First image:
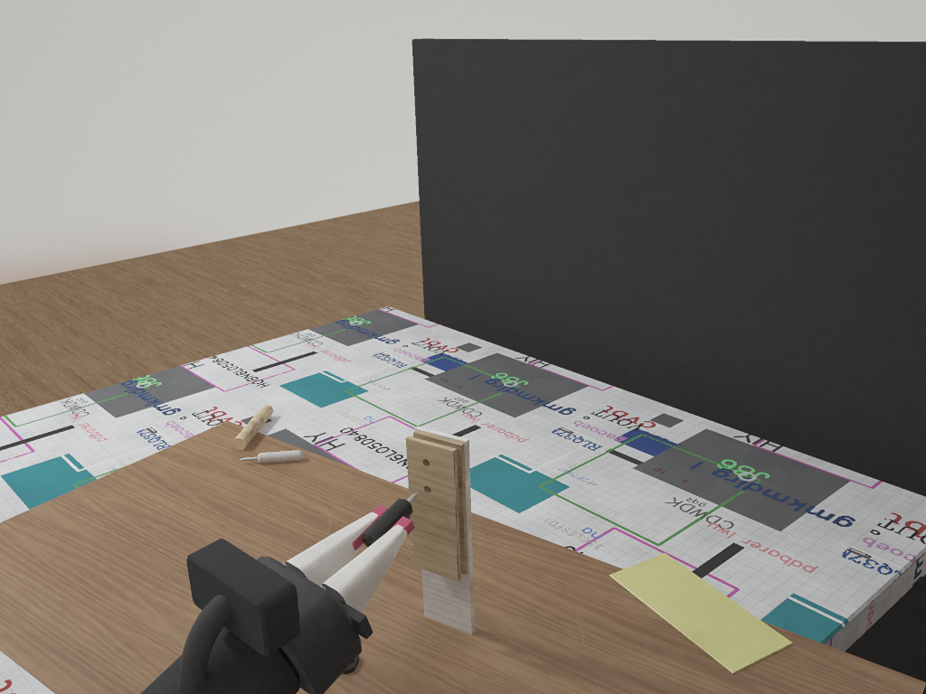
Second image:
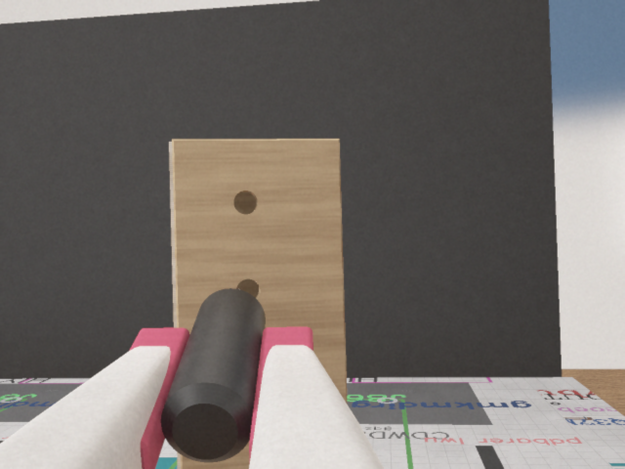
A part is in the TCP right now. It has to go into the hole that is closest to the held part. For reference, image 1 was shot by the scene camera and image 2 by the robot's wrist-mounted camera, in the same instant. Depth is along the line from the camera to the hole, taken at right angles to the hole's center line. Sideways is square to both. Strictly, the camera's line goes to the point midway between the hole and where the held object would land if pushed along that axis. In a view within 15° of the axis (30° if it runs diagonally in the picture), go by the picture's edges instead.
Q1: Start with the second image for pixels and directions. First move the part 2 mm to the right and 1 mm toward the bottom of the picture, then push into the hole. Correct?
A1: No. Swing the part's rear end 8 degrees to the right and 18 degrees toward the top of the picture, pivoting on its leading end. Then make that move, and slide it straight in.

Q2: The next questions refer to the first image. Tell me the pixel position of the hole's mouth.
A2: (427, 489)

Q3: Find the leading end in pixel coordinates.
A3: (419, 491)

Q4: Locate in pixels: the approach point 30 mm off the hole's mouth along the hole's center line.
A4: (400, 510)

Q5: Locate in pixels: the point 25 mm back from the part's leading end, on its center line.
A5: (394, 516)

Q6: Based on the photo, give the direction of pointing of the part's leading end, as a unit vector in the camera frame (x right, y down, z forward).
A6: [0.62, -0.55, 0.56]

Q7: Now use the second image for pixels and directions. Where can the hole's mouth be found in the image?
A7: (248, 291)

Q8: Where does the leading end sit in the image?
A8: (238, 290)

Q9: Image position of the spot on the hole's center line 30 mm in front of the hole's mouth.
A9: (259, 304)

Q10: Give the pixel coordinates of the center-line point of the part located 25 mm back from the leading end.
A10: (225, 344)

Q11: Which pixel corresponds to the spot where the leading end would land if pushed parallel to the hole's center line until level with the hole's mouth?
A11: (237, 288)

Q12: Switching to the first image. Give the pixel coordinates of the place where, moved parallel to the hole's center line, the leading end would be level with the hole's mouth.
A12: (424, 487)
